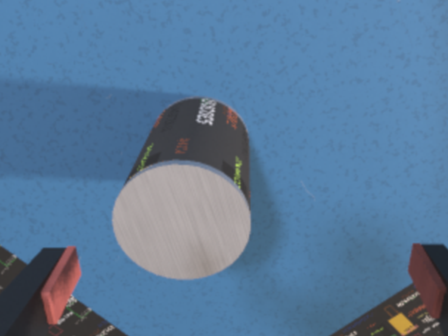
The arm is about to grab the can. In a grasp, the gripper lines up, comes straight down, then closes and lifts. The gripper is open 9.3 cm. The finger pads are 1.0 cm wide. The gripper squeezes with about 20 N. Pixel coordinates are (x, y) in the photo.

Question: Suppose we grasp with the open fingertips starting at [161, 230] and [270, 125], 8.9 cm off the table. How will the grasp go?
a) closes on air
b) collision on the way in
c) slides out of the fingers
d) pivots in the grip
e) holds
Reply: b
